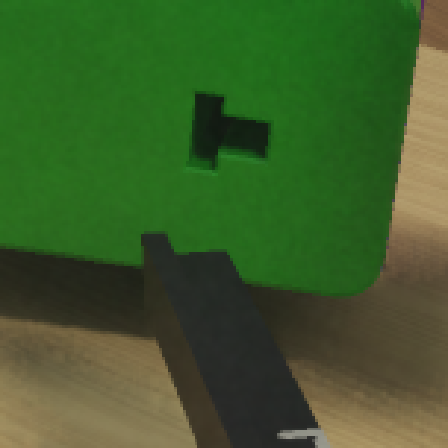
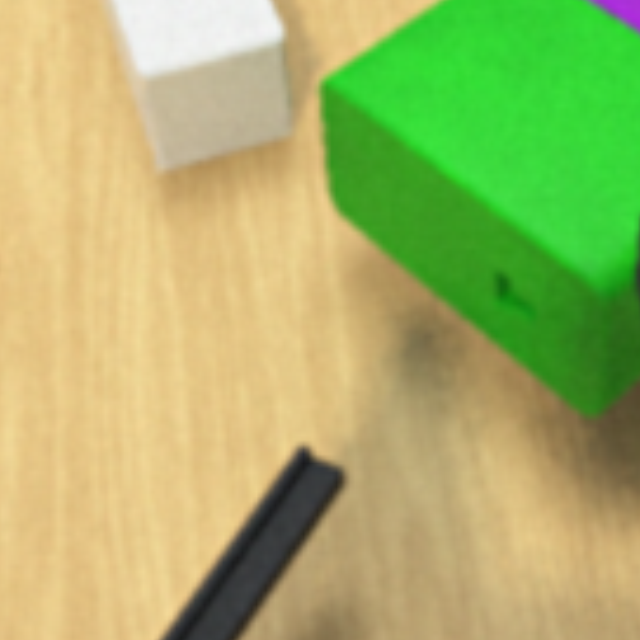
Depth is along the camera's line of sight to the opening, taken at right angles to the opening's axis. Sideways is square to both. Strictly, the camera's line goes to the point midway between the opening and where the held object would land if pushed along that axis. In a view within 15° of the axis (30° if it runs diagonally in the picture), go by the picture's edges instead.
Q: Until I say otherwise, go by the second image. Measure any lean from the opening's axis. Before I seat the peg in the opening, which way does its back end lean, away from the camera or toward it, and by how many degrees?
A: Toward the camera, by 7.6 degrees.

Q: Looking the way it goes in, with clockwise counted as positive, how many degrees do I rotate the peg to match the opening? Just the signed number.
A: +8.2

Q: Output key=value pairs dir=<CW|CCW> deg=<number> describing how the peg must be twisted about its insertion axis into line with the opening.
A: dir=CW deg=8.2

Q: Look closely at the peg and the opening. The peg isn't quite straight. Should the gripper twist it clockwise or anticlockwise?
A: clockwise

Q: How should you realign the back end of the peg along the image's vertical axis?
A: Tilt it up

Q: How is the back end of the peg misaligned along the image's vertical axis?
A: Tilted down

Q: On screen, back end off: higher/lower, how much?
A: Lower, 14.3°

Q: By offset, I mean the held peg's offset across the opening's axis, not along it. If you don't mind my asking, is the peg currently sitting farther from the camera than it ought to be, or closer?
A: farther

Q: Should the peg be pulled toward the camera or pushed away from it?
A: pulled

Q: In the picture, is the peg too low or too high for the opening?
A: It's too low in the picture.

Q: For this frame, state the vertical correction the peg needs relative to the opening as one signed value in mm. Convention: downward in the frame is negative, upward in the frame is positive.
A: +1.2 mm
